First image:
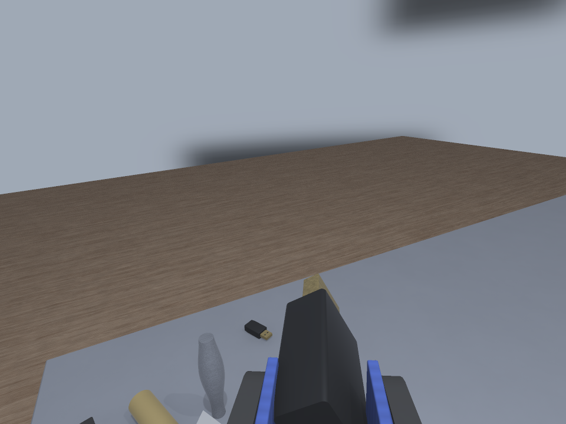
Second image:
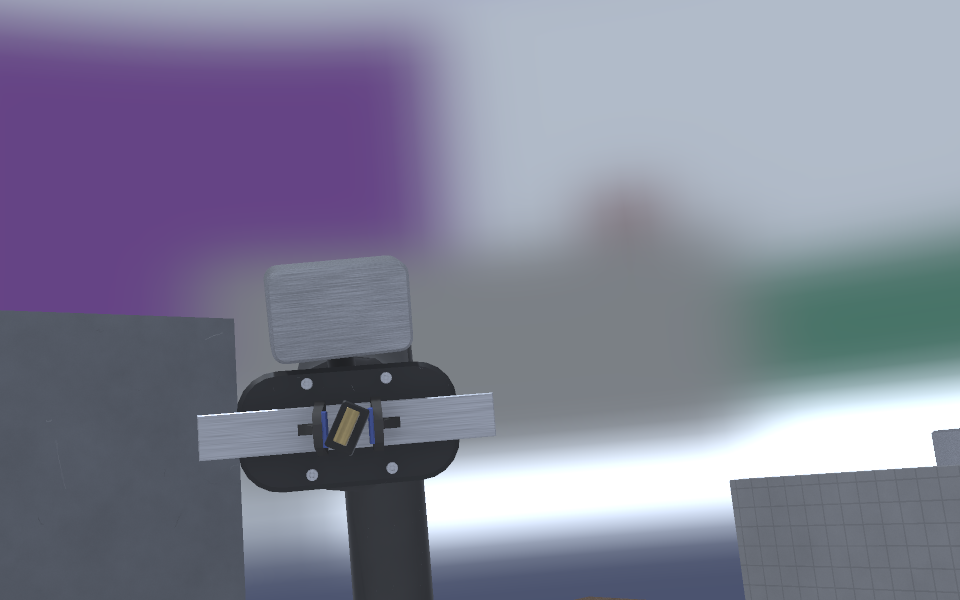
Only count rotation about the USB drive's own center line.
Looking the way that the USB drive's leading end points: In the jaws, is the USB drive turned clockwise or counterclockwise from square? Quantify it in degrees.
27° counterclockwise

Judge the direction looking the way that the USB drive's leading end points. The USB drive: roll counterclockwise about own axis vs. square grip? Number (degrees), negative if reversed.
27

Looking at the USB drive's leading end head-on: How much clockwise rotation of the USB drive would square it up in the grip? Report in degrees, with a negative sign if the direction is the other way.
-27
